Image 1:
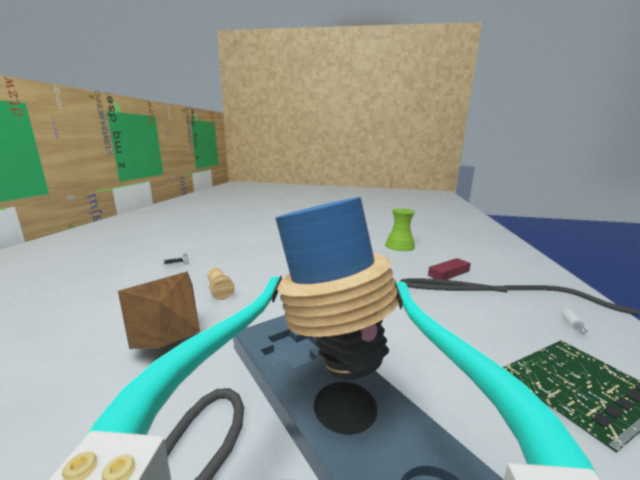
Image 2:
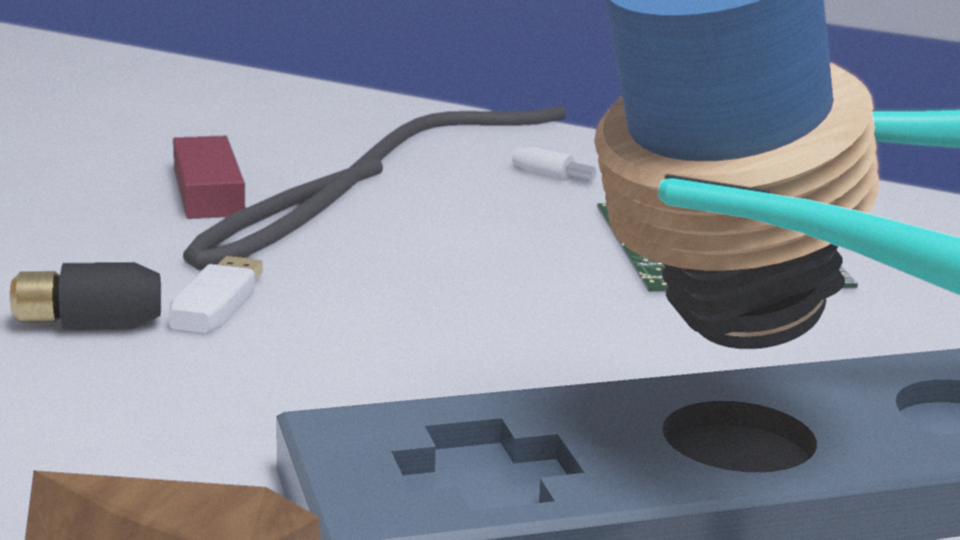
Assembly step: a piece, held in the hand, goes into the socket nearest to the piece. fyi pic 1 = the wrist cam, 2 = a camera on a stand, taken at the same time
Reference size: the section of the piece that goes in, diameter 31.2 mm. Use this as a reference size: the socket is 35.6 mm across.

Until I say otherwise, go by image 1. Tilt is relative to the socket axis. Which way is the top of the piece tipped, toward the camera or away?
away

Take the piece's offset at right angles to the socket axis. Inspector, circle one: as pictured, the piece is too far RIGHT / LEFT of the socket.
Right

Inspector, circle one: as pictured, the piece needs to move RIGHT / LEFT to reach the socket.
Left

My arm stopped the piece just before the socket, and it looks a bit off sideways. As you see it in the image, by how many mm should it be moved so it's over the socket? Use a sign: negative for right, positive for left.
+4 mm

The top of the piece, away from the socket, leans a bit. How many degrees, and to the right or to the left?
16° to the left

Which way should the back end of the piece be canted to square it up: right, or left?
It should be canted right.

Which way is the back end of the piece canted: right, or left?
It's canted left.
